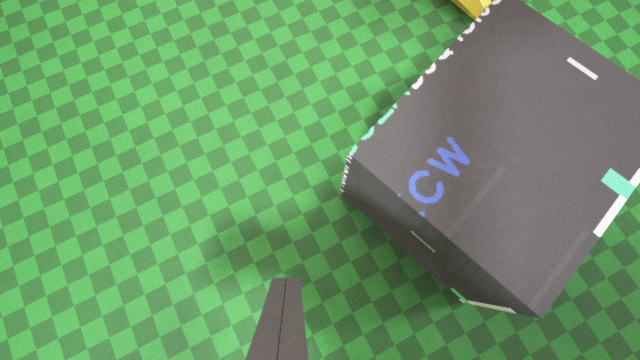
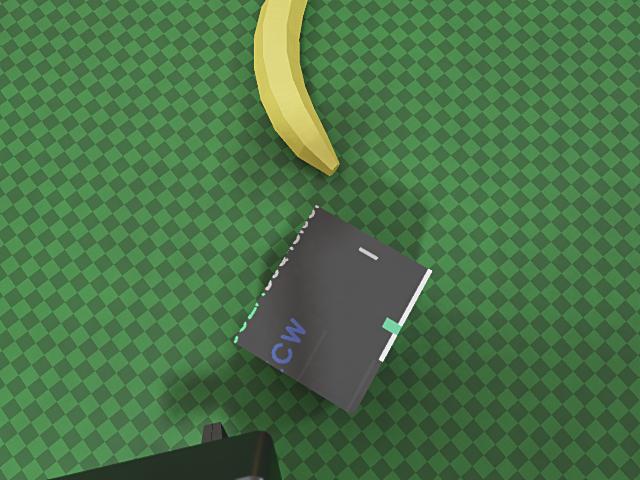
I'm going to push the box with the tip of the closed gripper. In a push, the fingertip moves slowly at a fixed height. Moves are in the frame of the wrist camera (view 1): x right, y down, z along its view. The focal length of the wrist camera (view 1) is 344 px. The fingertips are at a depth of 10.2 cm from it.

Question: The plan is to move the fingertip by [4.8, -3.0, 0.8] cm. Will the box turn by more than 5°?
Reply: No.
